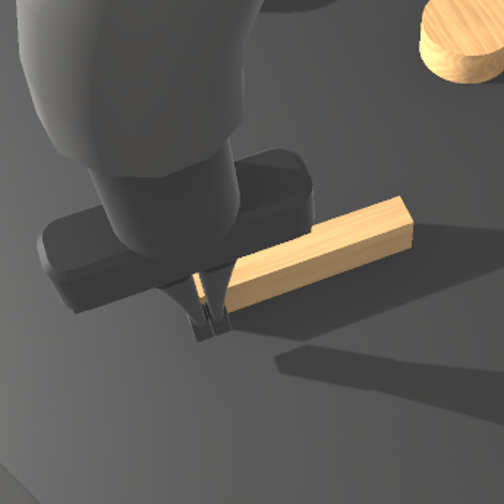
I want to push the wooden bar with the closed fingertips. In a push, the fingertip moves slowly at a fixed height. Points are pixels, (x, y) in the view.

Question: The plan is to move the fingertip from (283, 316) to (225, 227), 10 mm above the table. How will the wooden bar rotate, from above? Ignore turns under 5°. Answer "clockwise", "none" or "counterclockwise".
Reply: clockwise
